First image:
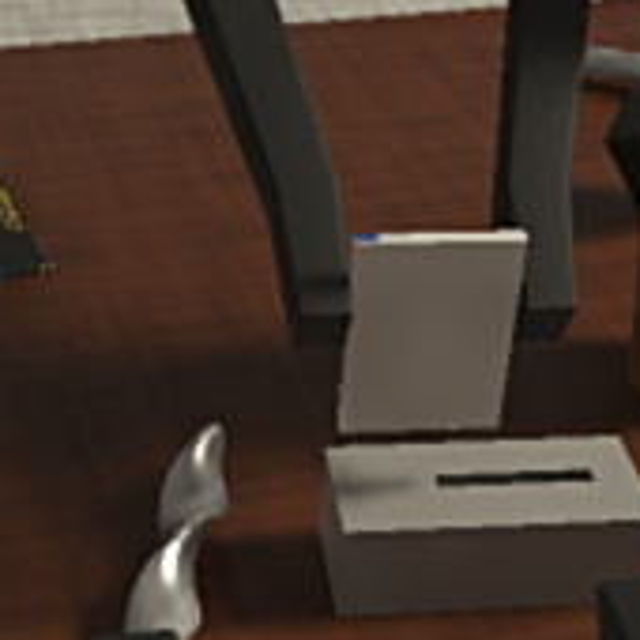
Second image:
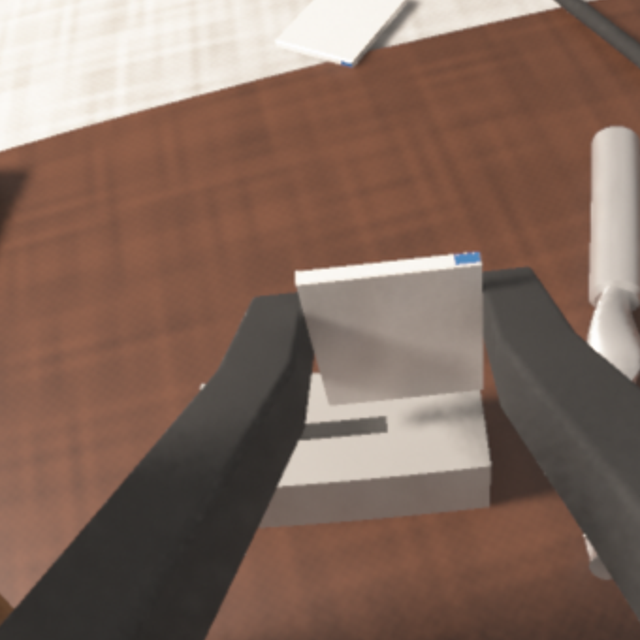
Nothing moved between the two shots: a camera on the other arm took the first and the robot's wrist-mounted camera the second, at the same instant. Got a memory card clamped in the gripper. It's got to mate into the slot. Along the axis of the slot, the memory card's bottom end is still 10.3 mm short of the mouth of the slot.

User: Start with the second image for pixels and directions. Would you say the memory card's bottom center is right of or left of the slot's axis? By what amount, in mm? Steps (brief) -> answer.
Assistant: Bottom at (405, 393), slot at (312, 431)
Gap along the axis ≈ 10.3 mm
Pushed straight in, it lands at (409, 424)
Its miss has a component of 96.5 px right
Scale that way ≈ 6.04 px/mm
Offset = 96.5 / 6.04 = 16.0 mm
Answer: Right, 16.0 mm
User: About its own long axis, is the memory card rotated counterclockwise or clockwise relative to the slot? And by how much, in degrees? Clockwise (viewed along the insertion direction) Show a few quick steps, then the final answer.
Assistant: Across its bottom, its midline runs from (329, 400) to (481, 384)
Matched to the slot, that would run from (329, 400) to (481, 384)
So it's rolled about 0°
Answer: 0°
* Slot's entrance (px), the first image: (514, 478)
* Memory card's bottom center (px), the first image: (418, 426)
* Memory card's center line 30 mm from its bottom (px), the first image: (438, 249)
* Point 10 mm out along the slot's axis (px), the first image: (523, 425)
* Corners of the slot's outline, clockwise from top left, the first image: (433, 474), (590, 468), (595, 481), (437, 487)
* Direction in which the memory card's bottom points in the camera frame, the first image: [-0.04, 0.78, 0.63]
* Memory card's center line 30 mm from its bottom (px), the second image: (389, 277)
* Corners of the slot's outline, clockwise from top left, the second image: (238, 429), (386, 415), (388, 432), (238, 445)
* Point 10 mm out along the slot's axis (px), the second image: (302, 401)
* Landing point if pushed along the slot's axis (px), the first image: (412, 480)
